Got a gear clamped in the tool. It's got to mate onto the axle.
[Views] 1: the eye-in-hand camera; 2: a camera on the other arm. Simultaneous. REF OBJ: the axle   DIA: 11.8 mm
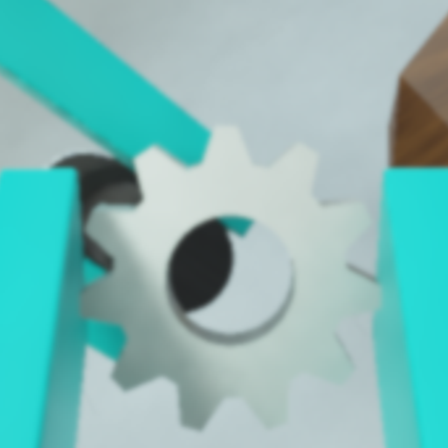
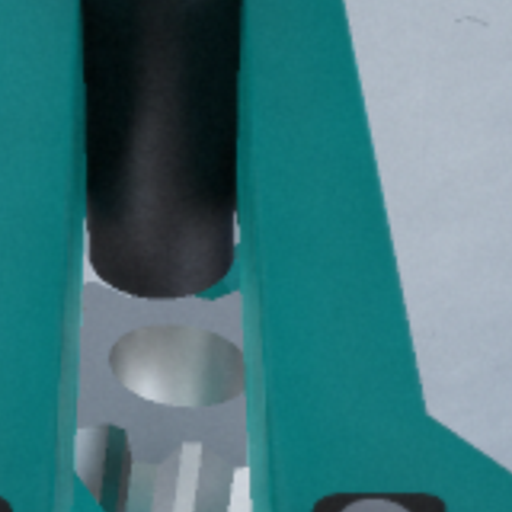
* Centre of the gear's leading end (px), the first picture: (230, 270)
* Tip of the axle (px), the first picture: (180, 259)
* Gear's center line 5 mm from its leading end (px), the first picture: (230, 276)
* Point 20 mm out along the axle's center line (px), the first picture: (213, 278)
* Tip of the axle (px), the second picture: (161, 250)
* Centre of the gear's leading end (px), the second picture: (180, 364)
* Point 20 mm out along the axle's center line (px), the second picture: (161, 436)
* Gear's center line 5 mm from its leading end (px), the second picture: (173, 414)
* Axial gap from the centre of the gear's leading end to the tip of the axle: 14.0 mm
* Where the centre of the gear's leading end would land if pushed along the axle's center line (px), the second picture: (181, 233)
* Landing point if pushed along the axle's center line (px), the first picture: (205, 258)

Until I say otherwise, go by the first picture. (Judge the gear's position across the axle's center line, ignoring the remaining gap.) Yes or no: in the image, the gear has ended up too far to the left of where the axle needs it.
No

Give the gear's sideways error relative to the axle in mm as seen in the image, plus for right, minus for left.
+2.7 mm

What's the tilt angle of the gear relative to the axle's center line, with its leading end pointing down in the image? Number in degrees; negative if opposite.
0

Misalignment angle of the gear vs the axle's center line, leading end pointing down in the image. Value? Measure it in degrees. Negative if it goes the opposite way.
0

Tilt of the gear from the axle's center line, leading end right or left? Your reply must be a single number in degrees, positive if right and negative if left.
11

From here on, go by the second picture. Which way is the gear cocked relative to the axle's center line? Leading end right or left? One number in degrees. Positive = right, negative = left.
6

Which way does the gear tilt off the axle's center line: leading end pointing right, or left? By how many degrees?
6 degrees right
